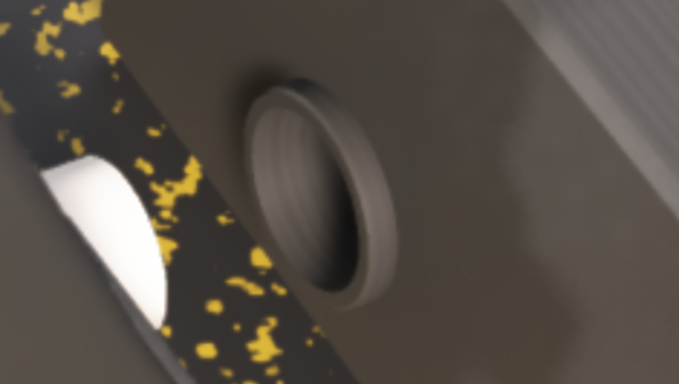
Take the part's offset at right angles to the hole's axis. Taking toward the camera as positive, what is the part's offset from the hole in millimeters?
-1 mm

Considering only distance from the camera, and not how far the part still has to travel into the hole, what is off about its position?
It is too far from the camera

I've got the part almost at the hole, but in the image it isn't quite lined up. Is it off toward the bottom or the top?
top
